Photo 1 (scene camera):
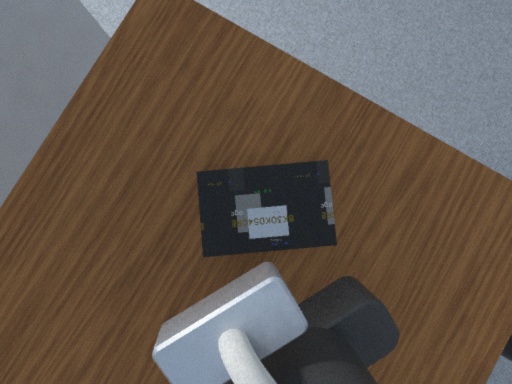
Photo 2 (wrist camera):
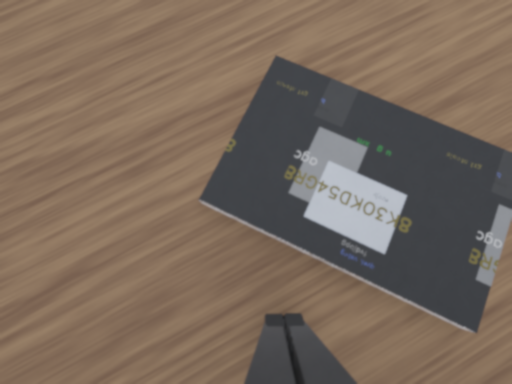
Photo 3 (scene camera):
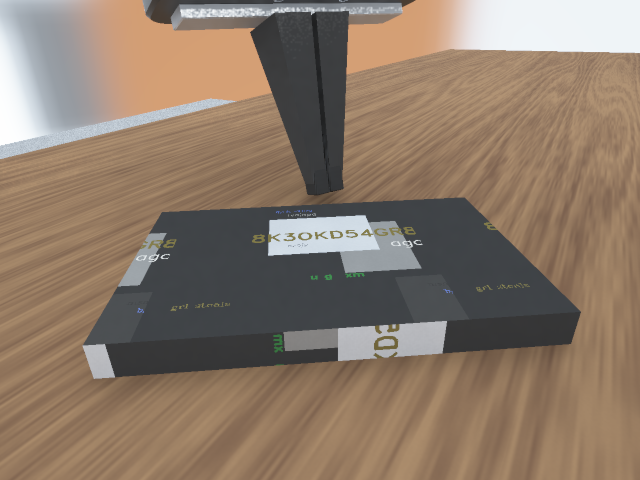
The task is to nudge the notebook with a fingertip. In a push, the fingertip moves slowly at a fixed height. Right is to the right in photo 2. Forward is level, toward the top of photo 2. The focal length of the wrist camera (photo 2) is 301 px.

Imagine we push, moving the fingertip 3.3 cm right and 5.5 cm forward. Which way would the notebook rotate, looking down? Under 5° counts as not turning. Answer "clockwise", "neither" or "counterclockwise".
neither
